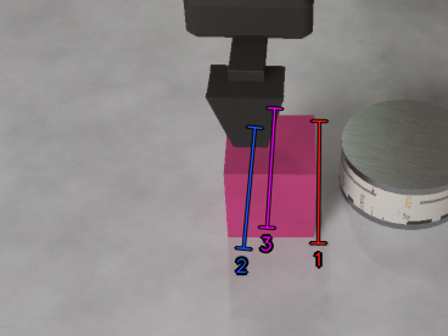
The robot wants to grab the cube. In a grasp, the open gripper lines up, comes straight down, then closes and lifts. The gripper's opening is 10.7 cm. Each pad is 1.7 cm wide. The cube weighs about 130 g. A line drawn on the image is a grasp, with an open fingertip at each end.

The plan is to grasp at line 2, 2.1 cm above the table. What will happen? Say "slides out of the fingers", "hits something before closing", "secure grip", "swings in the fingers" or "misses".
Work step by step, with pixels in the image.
Open fingertips: [243, 248] and [254, 127]
Way in: clear.
The fingers overlap it by 3.2 cm from their tips.
Width at the pads: 5.3 cm
Once gripped, the pads press on it head-on.
Weight: about 130 g
Center of mass: [271, 176], 1.3 cm horizontally from the middle of where it's gripped
The pads can hold that.
Answer: secure grip
